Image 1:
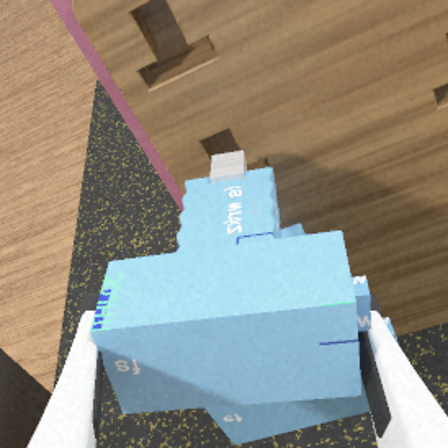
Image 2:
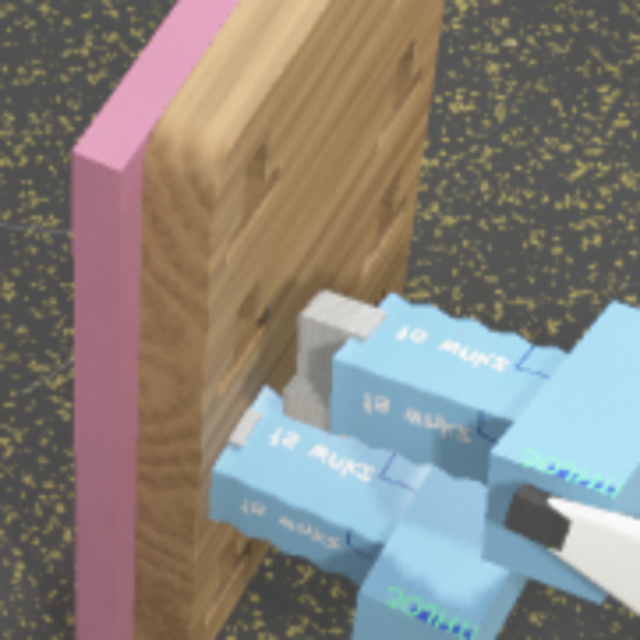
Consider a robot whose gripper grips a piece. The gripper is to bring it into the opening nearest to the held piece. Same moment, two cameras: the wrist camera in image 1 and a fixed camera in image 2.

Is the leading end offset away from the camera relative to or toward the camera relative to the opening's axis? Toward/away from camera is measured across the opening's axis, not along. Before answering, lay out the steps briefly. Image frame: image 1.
Image 1: leading end at [233, 183], opening at [228, 162]
Image 2: leading end at [308, 344], opening at [246, 327]
Let g be the gap along the axis, d the offset away from image 1's camera, and s the offset to the right in image 1
s ≈ 0.9 mm
In image 1 it looks 6.9 mm out along the axis: 0.58 g + 0.81 d = 6.9
In image 2 it looks 13.7 mm out along the axis: 0.97 g + 0.15 d + 0.19 s = 13.7
Solving: g = 14.2 mm, d = -1.7 mm
Answer: toward
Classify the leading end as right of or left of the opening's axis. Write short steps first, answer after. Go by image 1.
Leading end at [233, 183], opening at [228, 162]
Gap along the axis ≈ 14.2 mm
Pushed straight in, it lands at [230, 157]
Its miss has a component of 2.7 px right
Scale that way ≈ 2.96 px/mm
Offset = 2.7 / 2.96 = 0.9 mm
Answer: right
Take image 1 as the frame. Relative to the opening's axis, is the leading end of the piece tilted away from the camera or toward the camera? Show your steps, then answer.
Leading end at [233, 183]
50 mm back along its center line: [230, 276]
If it were straight, that would be at [248, 294]
The difference has a component of 18.9 px toward the camera
At about 2.56 px/mm, that's 18.9 / 2.56 = 7.4 mm
Its back end leans asin(7.4 / 50) = 9° that way, so its leading end points away from the camera
Answer: away
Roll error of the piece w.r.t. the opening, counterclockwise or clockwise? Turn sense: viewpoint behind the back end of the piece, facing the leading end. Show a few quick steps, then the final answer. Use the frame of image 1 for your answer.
Across its leading end, its midline runs from [200, 188] to [267, 177]
Matched to the opening, that would run from [203, 194] to [265, 170]
So it's rolled about 13° clockwise
Answer: clockwise
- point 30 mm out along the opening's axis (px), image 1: [235, 218]
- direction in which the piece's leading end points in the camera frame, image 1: [0.11, -0.64, 0.76]
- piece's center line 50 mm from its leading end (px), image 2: [520, 418]
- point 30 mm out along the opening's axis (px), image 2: [372, 381]
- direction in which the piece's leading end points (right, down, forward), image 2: [-0.85, -0.34, 0.40]
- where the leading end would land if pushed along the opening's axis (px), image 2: [249, 319]
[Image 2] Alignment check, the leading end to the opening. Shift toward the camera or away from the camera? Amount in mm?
away, 0.3 mm
